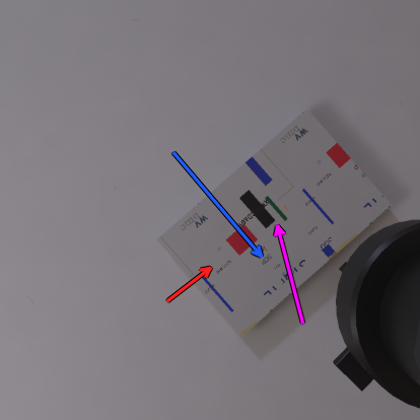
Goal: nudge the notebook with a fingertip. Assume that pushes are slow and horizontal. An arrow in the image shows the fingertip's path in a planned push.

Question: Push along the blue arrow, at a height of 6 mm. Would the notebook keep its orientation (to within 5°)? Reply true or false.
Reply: false
